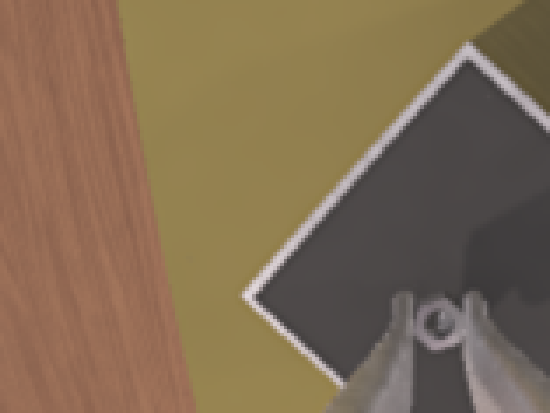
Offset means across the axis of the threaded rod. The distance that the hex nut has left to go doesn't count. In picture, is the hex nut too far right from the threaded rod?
No
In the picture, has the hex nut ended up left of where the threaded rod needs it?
Yes
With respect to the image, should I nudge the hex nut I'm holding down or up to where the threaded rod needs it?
down
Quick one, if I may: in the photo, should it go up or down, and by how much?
Down, 2 mm
